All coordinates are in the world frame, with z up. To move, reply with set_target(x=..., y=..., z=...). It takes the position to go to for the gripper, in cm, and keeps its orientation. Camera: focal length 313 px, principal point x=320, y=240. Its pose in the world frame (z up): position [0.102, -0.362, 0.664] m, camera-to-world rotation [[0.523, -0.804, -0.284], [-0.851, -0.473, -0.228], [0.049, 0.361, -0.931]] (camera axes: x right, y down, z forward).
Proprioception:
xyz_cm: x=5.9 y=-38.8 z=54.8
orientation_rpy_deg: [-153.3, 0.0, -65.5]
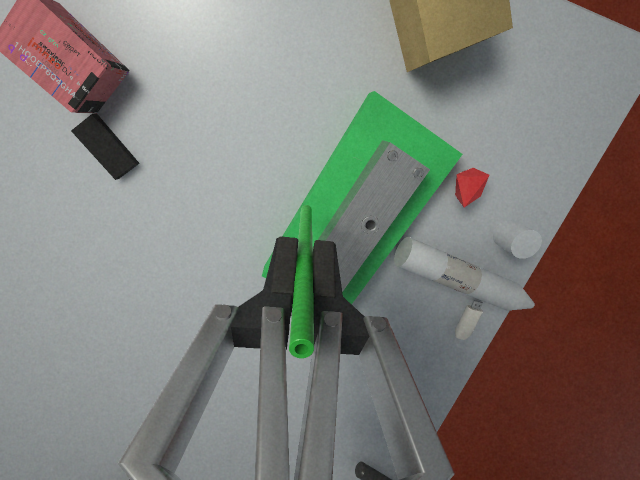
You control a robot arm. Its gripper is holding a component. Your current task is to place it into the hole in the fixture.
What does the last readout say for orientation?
[-153.3, 0.0, -65.5]
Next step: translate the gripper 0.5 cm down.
set_target(x=5.9, y=-38.8, z=54.3)
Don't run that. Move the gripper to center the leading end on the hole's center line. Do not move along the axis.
set_target(x=6.7, y=-43.1, z=54.8)
